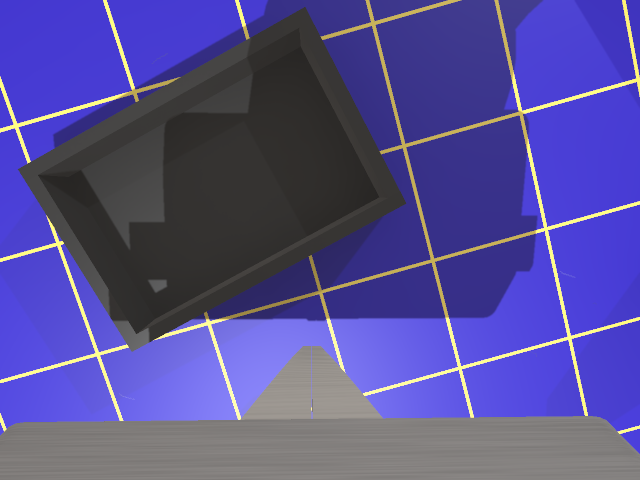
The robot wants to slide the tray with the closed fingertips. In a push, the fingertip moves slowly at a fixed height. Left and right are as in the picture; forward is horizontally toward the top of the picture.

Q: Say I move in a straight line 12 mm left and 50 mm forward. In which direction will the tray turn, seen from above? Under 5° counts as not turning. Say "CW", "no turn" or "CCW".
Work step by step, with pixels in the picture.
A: The push goes from (311, 351) to (272, 190).
In the picture, it goes mostly up.
The center of mass is at (223, 187). Projected to the push's height, it's at (218, 186).
The push's line passes right of the center of mass.
Pushing up, right of the center of mass, turns it counterclockwise.
Answer: CCW
